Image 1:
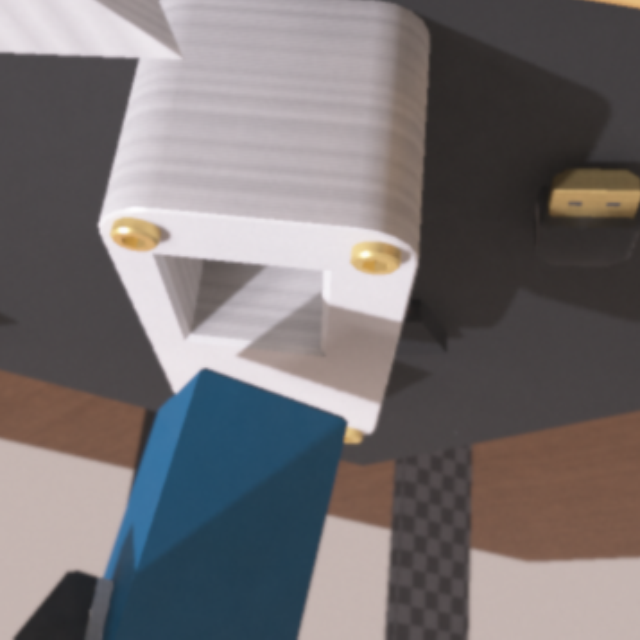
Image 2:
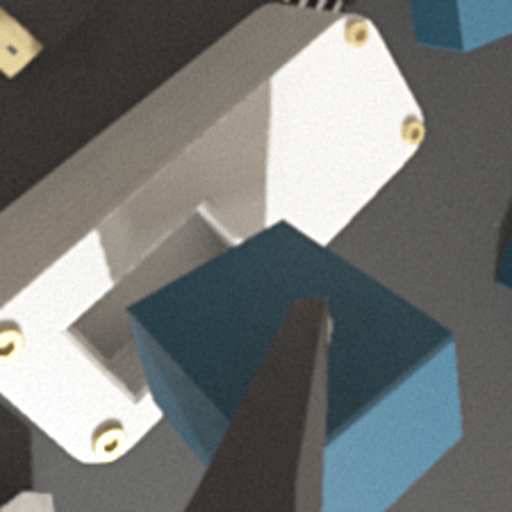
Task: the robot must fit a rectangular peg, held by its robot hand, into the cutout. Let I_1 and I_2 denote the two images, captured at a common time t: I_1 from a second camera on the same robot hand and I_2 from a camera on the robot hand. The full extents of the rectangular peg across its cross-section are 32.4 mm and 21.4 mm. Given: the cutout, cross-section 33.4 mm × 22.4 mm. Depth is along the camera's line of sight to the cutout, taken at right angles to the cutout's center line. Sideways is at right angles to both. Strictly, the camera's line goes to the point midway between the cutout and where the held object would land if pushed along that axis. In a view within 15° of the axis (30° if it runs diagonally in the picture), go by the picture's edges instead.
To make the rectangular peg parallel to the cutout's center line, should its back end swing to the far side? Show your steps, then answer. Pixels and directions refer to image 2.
If it were straight, the rectangular peg would be seen about 36° from end-on
It's seen about 44° from end-on
Its back end leans 44 - 36 = 8° to the far side, so its leading end points to the near side
=> no

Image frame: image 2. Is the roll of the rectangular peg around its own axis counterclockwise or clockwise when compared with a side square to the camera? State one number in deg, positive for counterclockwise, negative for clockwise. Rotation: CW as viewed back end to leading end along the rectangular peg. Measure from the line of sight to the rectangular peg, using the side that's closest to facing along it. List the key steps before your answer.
Across its leading end, its midline runs from (141, 352) to (286, 262)
Square to the camera, that would run from (157, 375) to (275, 239)
So it's rolled about 25° clockwise
=> -25

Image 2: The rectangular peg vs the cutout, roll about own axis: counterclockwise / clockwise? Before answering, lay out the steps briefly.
Across its leading end, its midline runs from (141, 352) to (286, 262)
Matched to the cutout, that would run from (152, 371) to (278, 243)
So it's rolled about 19° clockwise
=> clockwise

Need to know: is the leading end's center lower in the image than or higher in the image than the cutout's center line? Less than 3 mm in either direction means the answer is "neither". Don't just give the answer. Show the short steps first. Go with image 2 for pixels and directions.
Leading end at (218, 304), cutout at (172, 299)
Gap along the axis ≈ 14.2 mm
Pushed straight in, it lands at (187, 277)
Its miss has a component of 26.5 px toward the top of the picture
Scale that way ≈ 5.44 px/mm
Offset = 26.5 / 5.44 = 4.9 mm
=> higher
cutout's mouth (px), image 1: (248, 310)
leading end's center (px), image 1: (245, 411)
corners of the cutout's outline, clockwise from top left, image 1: (160, 256), (323, 273), (320, 354), (189, 340)
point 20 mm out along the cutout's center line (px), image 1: (229, 441)
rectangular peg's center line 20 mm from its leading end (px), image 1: (206, 548)
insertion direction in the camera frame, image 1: [0.13, -0.88, 0.46]
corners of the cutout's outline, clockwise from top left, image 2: (66, 330), (207, 202), (262, 273), (136, 399)
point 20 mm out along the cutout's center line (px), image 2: (216, 341)
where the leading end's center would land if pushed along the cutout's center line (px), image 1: (258, 322)
